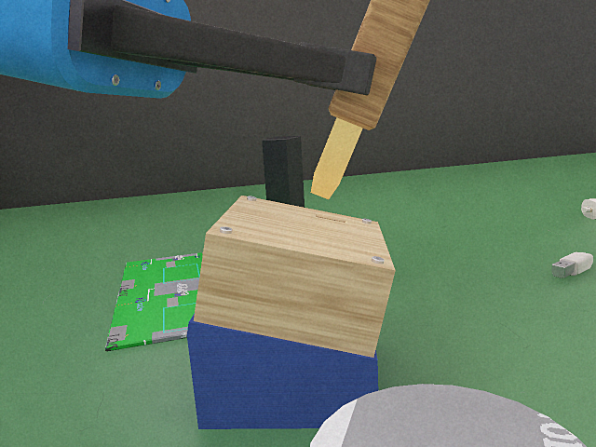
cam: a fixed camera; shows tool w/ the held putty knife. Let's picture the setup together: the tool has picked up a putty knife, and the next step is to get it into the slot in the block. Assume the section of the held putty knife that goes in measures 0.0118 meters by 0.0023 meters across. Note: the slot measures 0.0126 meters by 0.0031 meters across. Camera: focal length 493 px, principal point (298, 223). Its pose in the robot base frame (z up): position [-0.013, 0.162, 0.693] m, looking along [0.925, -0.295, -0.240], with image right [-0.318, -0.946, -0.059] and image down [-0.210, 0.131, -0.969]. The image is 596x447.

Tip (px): (319, 195)
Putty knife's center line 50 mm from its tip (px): (364, 86)
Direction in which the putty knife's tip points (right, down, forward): [-0.36, 0.89, 0.28]
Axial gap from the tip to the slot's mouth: 8 mm
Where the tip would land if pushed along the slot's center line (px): (316, 213)
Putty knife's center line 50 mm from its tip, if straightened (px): (342, 79)
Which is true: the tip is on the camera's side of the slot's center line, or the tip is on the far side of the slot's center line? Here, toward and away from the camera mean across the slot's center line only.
Far side
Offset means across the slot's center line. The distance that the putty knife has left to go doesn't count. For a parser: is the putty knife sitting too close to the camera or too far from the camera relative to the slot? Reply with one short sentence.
It is too far from the camera.
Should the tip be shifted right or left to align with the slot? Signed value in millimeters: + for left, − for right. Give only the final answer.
-7
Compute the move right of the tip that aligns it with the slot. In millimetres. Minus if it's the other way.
7
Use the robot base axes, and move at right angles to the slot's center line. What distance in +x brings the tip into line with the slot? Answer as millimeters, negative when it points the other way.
-7
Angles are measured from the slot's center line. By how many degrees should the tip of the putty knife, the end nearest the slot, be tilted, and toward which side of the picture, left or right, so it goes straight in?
11° to the right
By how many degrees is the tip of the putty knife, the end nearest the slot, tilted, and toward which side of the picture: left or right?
11° to the left
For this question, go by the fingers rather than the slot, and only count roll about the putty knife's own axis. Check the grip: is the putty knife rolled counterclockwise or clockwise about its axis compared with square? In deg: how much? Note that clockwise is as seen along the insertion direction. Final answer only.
Counterclockwise, 14 degrees
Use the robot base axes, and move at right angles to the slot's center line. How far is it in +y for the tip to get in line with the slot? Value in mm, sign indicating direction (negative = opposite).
-4
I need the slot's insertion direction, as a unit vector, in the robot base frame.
[0.09, 0.22, -0.97]
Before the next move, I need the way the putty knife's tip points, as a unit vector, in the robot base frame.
[0.19, 0.37, -0.91]
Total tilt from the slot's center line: 11 degrees
